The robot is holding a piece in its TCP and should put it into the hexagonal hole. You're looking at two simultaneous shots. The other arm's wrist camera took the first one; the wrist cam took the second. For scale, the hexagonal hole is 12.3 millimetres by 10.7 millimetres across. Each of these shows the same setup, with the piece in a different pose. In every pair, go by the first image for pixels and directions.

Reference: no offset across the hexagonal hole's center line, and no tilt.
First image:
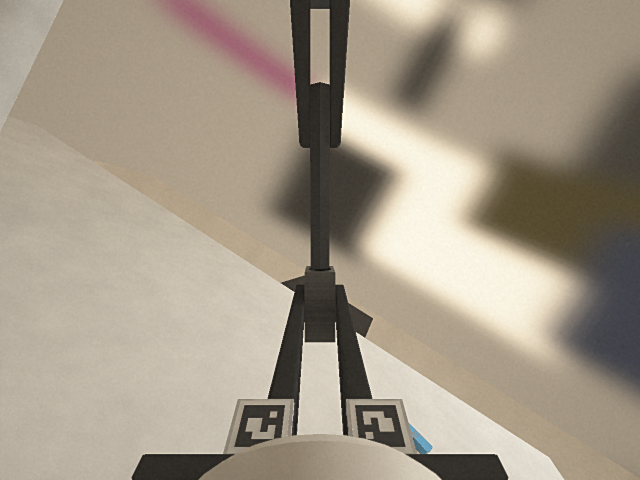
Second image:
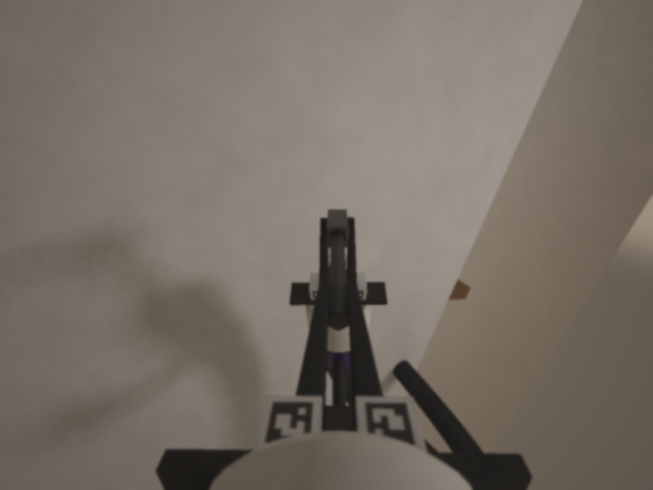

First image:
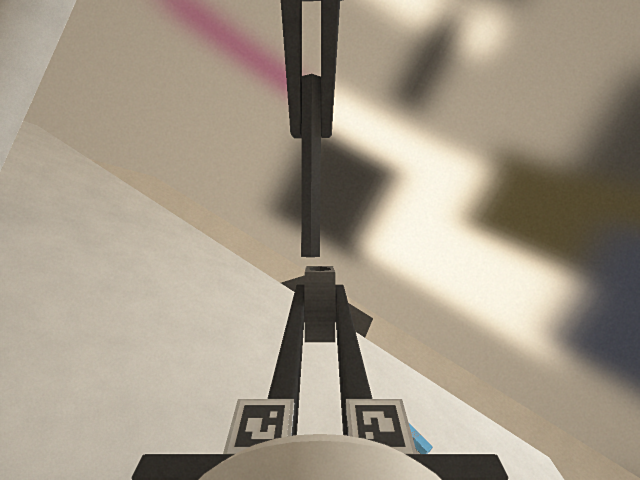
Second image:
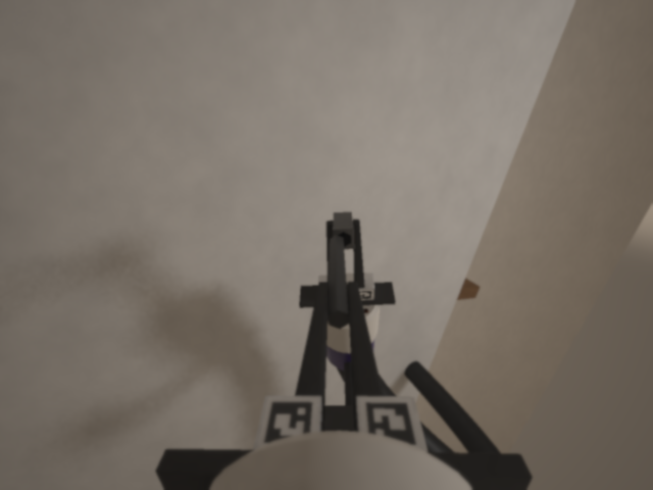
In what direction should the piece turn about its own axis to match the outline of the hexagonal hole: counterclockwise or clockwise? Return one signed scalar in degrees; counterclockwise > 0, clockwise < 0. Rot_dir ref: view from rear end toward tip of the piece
-4
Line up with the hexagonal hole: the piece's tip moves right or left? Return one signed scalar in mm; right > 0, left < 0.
4.8

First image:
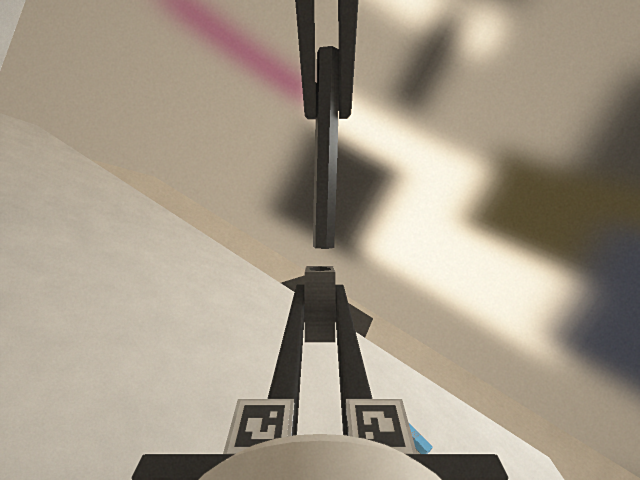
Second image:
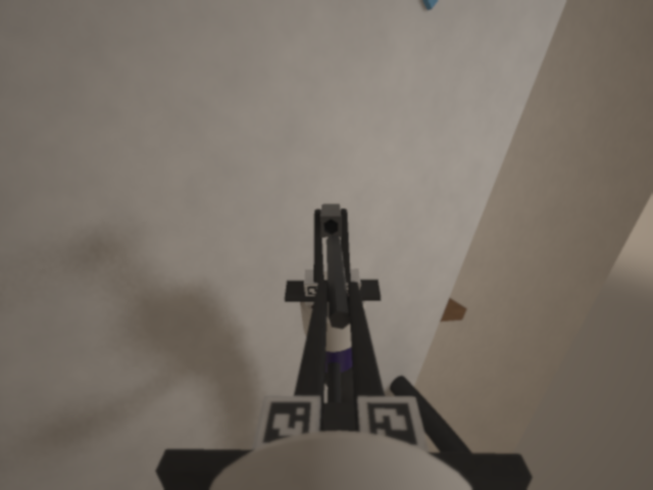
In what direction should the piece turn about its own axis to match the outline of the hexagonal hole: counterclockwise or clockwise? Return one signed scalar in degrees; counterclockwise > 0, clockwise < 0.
-14
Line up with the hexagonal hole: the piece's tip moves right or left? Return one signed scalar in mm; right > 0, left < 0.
-1.7

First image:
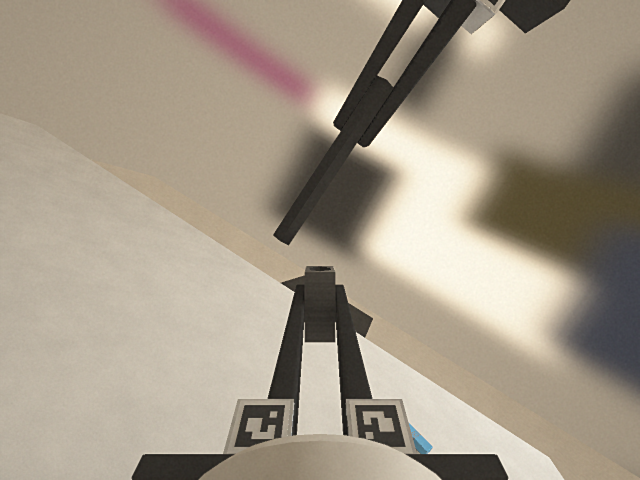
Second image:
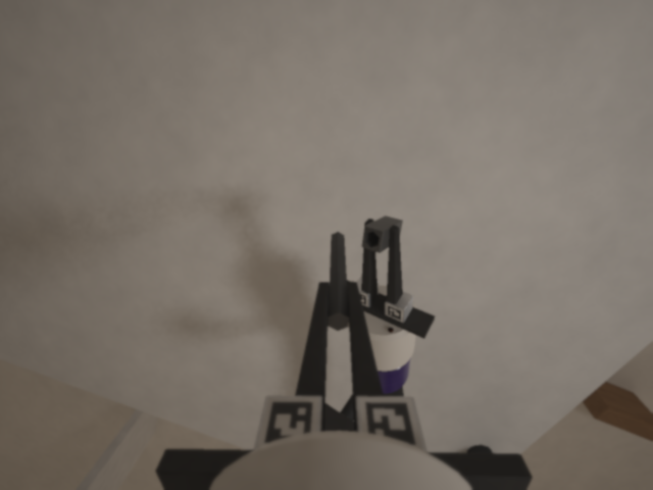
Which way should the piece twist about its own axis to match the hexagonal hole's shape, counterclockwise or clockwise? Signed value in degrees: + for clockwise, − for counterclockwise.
2
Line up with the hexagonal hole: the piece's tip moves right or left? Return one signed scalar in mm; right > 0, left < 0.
18.9
